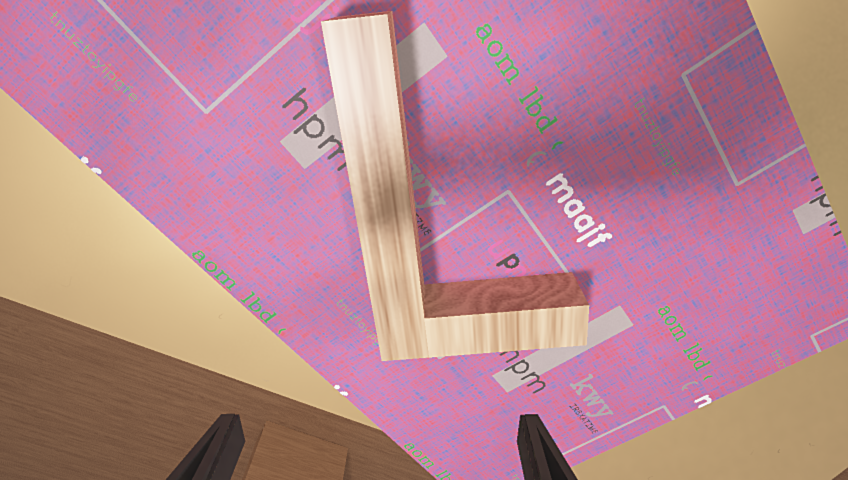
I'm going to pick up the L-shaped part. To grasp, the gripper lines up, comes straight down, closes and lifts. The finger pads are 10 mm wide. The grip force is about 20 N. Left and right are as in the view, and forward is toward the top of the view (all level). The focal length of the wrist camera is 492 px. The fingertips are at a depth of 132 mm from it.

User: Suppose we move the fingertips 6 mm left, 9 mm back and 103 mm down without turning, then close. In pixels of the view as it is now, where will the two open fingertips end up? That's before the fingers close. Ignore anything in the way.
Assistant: (304, 264) and (464, 264)

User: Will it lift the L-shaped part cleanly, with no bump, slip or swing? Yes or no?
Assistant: No

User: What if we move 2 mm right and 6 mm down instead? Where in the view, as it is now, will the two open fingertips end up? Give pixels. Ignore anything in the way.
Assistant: (257, 410) and (522, 411)

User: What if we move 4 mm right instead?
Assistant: (258, 427) and (534, 427)

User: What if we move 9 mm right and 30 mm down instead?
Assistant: (300, 354) and (530, 354)

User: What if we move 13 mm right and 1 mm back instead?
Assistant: (292, 431) and (566, 431)

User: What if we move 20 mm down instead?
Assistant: (264, 374) and (506, 375)

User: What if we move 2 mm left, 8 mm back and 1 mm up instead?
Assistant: (237, 452) and (508, 453)

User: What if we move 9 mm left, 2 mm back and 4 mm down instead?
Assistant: (214, 422) and (481, 422)
